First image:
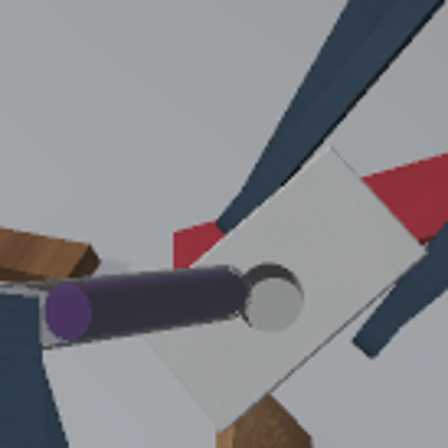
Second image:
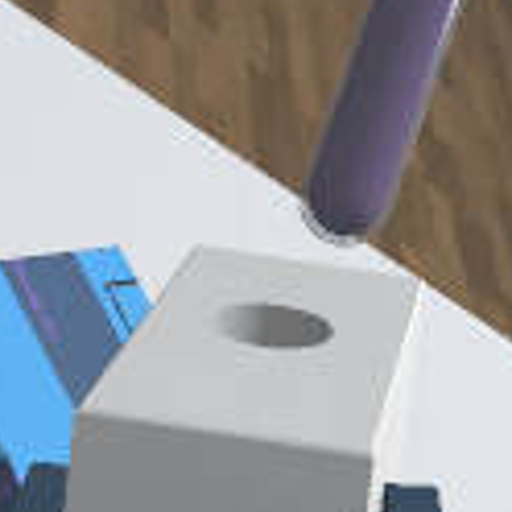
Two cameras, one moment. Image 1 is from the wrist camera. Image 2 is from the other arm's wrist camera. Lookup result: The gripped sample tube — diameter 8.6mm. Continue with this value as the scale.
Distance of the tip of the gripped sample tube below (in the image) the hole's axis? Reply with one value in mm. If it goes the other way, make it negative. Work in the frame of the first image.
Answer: -0.7

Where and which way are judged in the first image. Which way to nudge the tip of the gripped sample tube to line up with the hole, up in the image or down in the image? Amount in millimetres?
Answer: Down, 0.7 mm

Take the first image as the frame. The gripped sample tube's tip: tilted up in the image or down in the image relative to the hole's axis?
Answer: Up

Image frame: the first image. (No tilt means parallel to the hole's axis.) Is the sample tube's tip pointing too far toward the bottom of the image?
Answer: No

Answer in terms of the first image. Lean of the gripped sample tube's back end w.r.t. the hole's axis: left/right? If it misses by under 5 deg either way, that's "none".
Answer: Left

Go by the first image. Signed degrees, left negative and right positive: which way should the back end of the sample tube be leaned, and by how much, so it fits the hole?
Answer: +23°

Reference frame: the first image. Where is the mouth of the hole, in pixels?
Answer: [269, 297]

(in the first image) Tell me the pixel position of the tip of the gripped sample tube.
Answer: [236, 291]

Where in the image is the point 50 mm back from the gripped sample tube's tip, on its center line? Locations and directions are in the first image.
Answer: [70, 311]

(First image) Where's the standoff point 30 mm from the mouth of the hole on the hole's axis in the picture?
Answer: [264, 288]

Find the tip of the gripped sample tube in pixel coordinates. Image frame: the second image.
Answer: [329, 242]

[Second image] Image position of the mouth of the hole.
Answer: [272, 325]

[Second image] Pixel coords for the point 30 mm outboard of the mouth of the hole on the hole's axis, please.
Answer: [311, 0]

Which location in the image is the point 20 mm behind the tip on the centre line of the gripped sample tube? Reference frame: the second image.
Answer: [402, 39]

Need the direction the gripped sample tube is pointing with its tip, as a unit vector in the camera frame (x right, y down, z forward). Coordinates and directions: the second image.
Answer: [-0.32, 0.93, -0.15]

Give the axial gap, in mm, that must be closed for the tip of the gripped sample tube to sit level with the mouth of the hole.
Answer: 7.5 mm

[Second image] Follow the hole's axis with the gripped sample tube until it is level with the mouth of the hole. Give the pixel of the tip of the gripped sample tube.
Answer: [319, 319]

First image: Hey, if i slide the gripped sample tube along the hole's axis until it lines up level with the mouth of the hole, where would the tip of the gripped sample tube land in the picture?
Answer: [238, 293]
